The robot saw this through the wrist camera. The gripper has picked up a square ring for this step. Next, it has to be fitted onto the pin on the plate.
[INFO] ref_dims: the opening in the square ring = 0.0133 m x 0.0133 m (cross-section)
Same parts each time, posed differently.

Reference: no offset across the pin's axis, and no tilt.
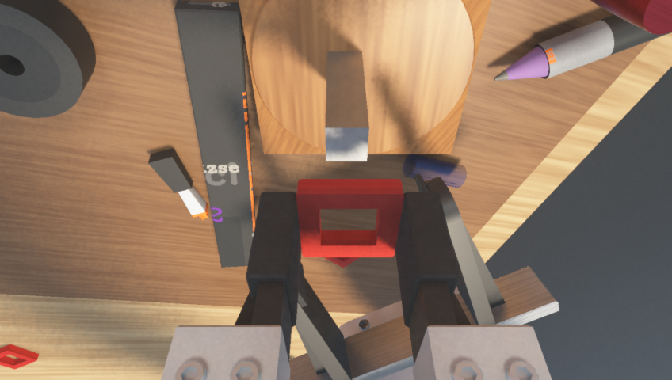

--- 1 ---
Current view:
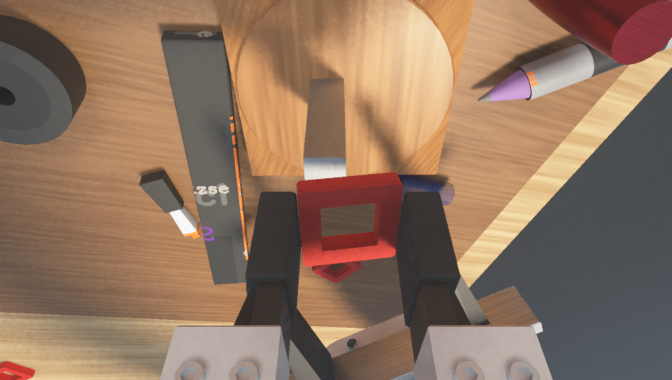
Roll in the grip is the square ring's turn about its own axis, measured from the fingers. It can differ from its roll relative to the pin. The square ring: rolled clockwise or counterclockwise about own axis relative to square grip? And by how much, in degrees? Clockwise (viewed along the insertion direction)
0.5° counterclockwise
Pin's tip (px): (325, 173)
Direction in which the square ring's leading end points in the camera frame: [-0.14, -0.61, 0.78]

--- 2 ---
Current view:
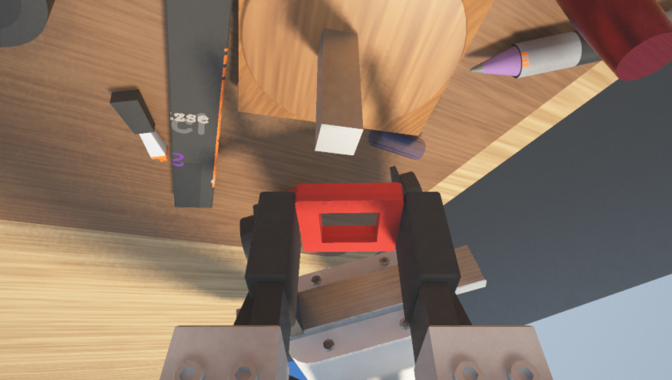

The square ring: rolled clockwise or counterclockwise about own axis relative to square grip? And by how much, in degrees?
1.7° counterclockwise
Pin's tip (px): (338, 140)
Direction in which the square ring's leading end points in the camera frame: [0.00, -0.81, 0.59]
